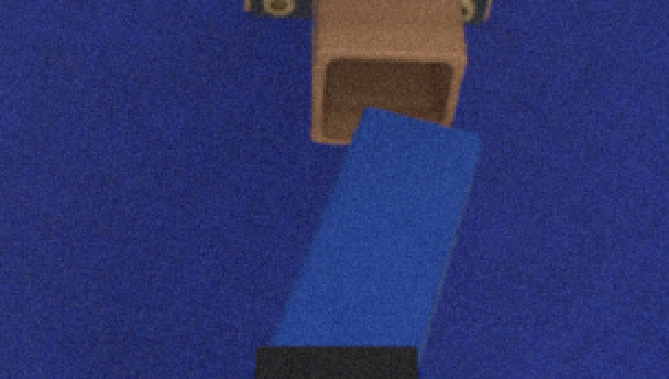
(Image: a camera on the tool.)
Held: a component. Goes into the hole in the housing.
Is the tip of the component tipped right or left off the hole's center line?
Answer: right
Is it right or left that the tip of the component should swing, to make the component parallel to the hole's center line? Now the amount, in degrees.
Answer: 16 deg left
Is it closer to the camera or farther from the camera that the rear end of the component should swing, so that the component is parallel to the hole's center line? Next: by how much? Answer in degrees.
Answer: 8 deg farther
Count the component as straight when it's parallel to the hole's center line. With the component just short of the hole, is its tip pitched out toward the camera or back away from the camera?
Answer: Back away from the camera
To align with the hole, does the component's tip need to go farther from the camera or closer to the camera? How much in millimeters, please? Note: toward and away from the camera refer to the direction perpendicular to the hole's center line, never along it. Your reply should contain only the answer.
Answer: 1.8 mm farther
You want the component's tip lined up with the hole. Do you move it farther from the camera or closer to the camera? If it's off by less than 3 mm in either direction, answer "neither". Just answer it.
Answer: neither
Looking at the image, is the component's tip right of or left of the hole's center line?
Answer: right
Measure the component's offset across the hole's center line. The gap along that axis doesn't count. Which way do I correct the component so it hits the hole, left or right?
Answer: left
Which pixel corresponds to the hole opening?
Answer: [385, 102]
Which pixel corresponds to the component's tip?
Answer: [416, 158]
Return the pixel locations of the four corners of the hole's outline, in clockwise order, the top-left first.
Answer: [326, 57], [456, 62], [437, 143], [320, 139]
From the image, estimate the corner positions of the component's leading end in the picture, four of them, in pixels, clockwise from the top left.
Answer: [370, 106], [478, 134], [460, 206], [361, 180]
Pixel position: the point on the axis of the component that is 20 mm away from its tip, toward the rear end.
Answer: [379, 265]
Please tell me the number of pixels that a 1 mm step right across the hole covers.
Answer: 6.7
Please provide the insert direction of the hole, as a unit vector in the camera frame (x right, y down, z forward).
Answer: [0.00, -0.88, 0.47]
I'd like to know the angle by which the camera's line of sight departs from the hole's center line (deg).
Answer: 50
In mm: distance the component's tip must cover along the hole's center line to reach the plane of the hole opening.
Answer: 11.9 mm
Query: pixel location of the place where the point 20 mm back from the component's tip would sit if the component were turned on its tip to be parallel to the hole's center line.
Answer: [422, 280]
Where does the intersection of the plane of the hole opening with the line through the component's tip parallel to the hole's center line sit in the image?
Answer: [413, 93]
